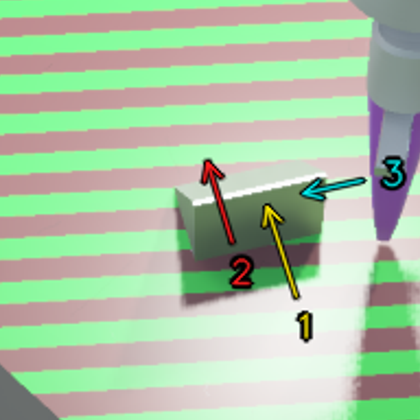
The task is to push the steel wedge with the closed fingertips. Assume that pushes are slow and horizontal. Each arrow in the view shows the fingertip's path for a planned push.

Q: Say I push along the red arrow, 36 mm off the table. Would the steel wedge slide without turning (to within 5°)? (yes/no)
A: no
